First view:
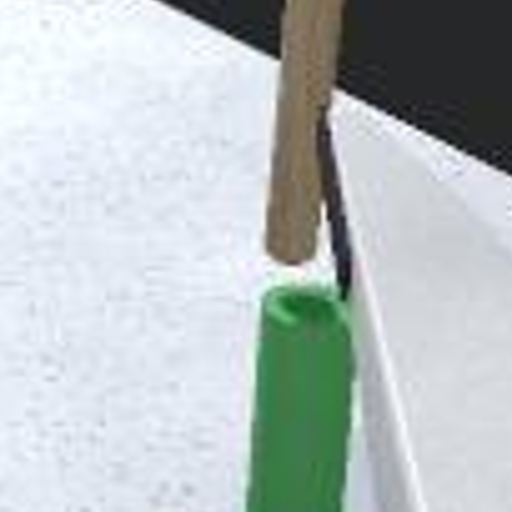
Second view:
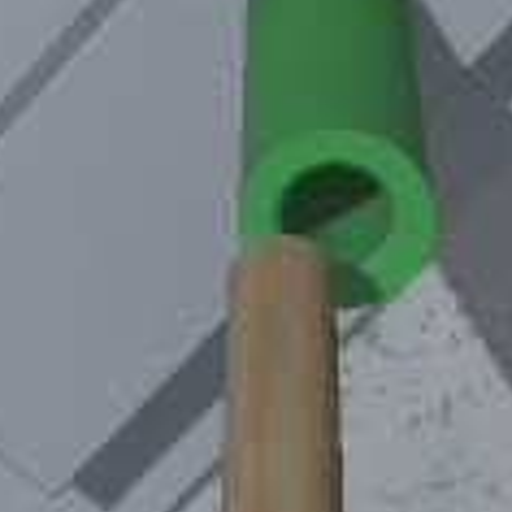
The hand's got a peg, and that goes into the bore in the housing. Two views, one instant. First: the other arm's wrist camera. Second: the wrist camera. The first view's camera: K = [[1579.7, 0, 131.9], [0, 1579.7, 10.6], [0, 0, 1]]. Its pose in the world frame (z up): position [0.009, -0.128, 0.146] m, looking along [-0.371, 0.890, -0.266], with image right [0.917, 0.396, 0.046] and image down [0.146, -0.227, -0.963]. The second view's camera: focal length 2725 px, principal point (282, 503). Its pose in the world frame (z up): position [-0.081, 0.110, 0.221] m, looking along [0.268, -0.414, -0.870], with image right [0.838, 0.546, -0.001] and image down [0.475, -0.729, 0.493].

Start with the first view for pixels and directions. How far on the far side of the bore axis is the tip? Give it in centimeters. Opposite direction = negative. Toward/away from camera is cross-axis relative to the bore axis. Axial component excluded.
-0.16
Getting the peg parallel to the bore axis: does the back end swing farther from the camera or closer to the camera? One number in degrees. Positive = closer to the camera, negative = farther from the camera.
-3
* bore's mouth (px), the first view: (311, 304)
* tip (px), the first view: (289, 256)
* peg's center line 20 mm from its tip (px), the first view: (304, 108)
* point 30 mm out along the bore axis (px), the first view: (329, 80)
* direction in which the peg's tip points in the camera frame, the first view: [-0.06, 0.95, 0.32]
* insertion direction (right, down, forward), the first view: [-0.05, 0.96, 0.27]
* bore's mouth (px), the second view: (336, 221)
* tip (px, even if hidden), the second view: (282, 275)
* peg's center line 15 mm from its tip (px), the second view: (282, 397)
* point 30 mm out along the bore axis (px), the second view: (345, 439)
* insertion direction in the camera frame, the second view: [0.00, -0.49, 0.87]
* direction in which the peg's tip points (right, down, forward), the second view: [0.00, -0.54, 0.84]
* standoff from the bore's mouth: 0.71 cm
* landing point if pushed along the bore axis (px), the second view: (282, 230)
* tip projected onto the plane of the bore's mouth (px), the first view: (285, 307)
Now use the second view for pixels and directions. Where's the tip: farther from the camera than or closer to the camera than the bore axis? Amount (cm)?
0.05 cm farther
